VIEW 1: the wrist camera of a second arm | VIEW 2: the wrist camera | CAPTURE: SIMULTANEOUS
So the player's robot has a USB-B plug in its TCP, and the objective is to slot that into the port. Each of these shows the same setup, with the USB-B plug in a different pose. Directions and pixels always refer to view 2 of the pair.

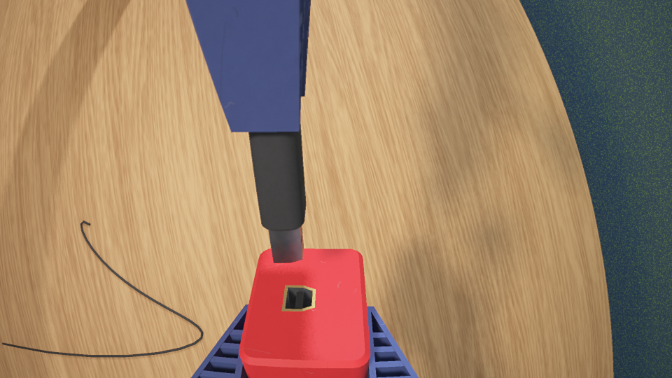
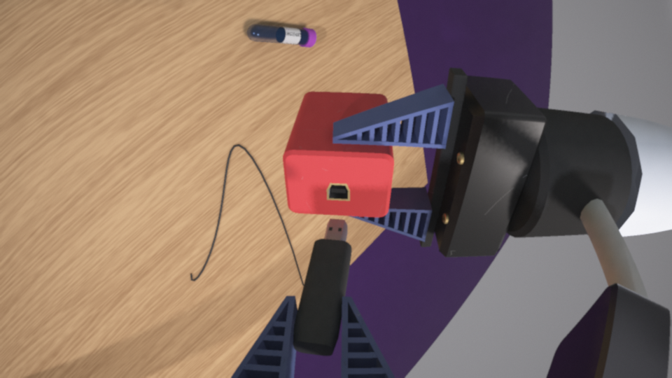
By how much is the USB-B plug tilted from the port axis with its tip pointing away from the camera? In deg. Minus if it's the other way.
-2

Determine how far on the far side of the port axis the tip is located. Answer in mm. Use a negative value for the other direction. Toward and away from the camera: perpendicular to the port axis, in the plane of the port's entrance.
1.2

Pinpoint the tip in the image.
(337, 225)

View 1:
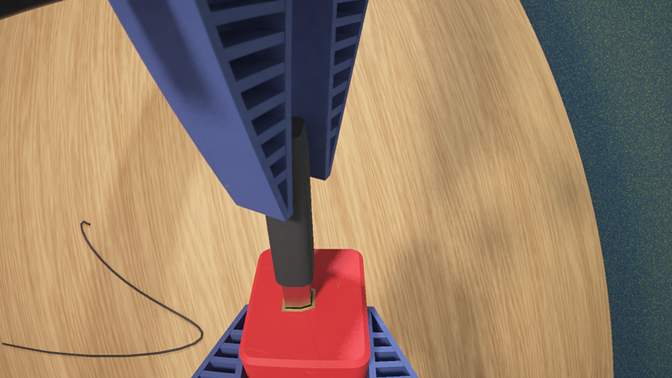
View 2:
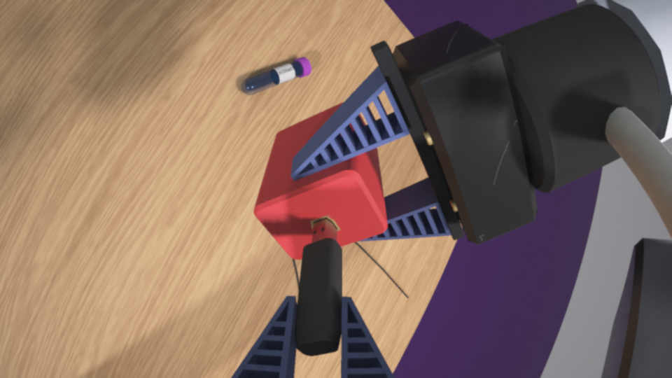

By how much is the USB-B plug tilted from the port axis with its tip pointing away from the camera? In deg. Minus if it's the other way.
0

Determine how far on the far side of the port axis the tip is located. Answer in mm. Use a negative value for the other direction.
0.2

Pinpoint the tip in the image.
(323, 226)

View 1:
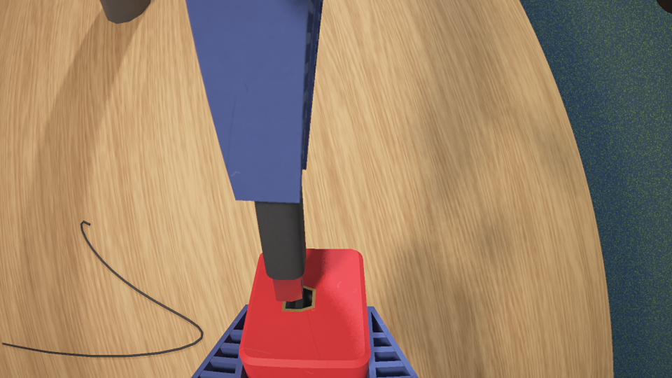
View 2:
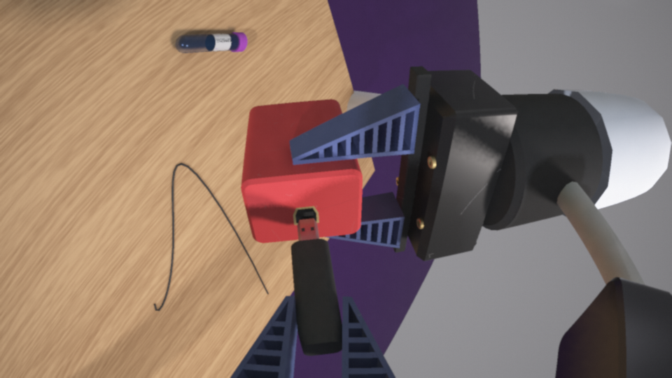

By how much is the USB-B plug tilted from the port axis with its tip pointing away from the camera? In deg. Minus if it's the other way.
0

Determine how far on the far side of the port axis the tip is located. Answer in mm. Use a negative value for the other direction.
2.4

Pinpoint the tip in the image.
(307, 225)

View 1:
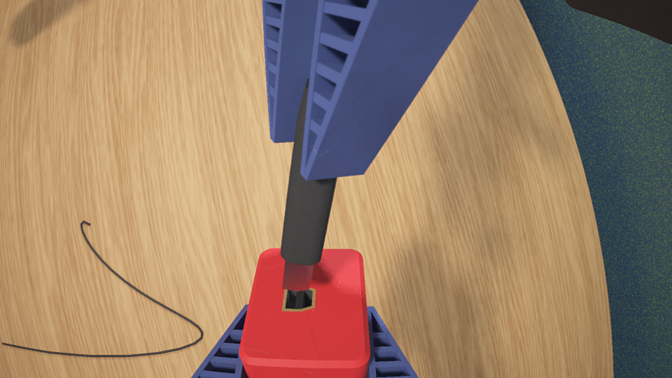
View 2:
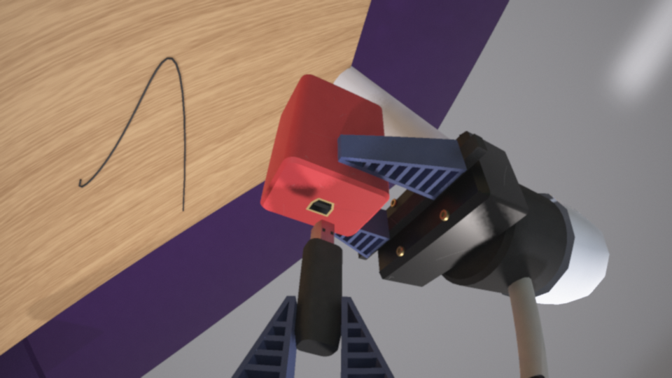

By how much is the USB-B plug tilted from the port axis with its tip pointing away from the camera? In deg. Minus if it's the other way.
11

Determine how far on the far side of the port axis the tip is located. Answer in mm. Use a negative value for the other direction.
0.7

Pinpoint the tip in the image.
(324, 227)

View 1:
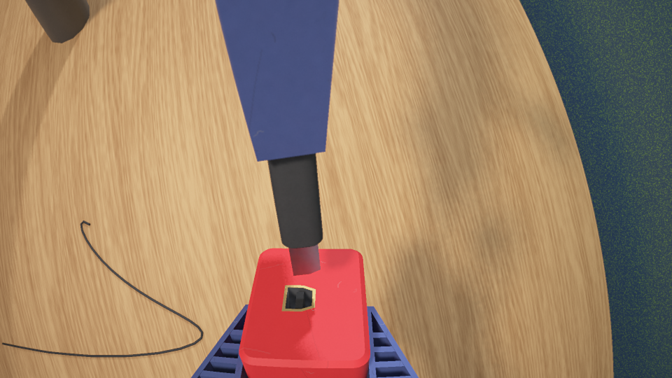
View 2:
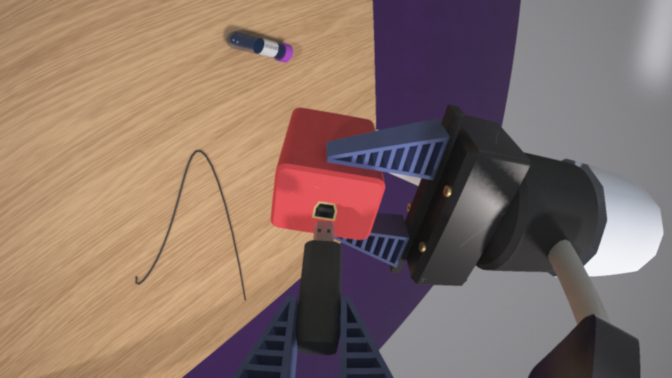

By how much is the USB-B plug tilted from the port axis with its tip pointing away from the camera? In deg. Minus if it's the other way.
-3

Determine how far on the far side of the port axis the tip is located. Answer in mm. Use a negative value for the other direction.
-2.9

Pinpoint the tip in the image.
(324, 227)

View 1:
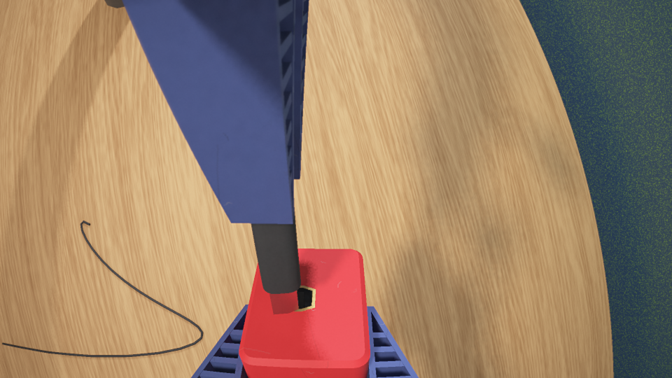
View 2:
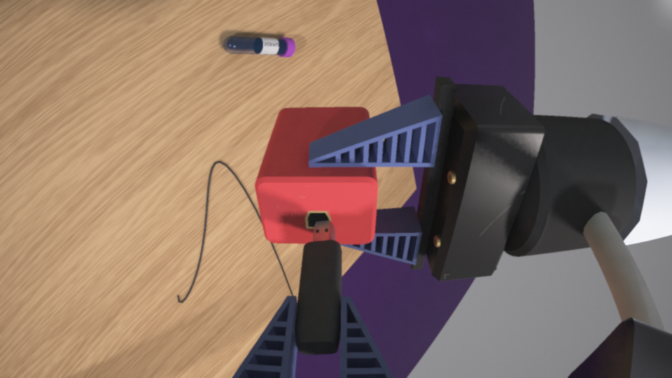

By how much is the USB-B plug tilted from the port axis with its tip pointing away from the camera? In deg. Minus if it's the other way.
0

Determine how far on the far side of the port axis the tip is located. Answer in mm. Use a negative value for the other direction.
3.6

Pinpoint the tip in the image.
(324, 227)
